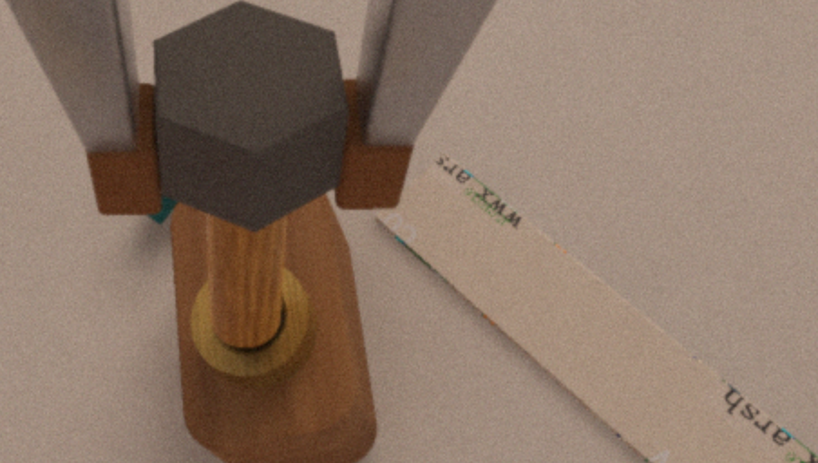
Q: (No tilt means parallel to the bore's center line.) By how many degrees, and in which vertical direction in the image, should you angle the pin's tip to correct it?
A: 11° up
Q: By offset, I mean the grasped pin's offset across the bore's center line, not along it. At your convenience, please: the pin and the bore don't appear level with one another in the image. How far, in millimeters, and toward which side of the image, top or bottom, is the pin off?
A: Toward the bottom, 1.0 mm
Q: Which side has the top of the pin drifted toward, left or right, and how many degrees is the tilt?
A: Right, 15°
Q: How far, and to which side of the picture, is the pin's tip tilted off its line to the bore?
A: 15° to the left
